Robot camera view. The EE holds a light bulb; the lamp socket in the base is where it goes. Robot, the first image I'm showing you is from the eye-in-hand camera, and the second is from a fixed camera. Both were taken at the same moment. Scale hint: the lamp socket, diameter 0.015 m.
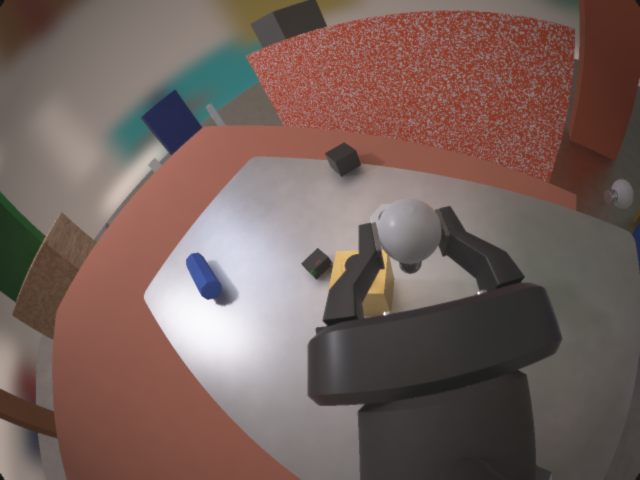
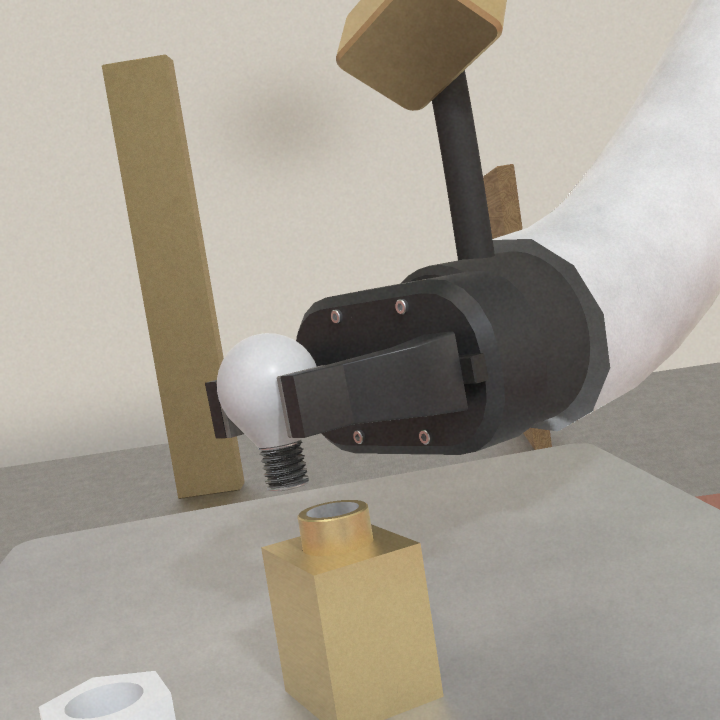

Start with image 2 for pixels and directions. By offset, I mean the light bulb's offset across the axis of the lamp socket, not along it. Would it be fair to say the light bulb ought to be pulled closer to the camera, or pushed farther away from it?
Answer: pulled
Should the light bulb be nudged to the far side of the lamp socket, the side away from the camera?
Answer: No
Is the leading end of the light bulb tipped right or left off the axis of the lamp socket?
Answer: right
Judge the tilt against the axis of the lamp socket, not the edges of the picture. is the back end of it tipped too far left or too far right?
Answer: left
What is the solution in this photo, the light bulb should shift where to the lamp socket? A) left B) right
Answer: B
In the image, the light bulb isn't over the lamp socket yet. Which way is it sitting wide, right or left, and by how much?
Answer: Left, 11.8 mm
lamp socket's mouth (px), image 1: (355, 264)
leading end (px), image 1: (410, 264)
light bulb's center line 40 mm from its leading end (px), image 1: (409, 220)
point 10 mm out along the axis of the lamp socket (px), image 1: (352, 255)
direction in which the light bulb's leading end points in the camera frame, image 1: [0.31, 0.58, 0.76]
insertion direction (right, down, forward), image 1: [0.35, 0.57, 0.74]
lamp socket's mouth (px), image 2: (332, 509)
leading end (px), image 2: (288, 486)
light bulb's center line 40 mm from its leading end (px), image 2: (263, 360)
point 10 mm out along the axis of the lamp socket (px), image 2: (327, 475)
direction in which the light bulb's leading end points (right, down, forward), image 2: [0.18, 0.98, 0.07]
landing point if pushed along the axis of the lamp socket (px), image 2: (289, 490)
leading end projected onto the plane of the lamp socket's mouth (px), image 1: (410, 265)
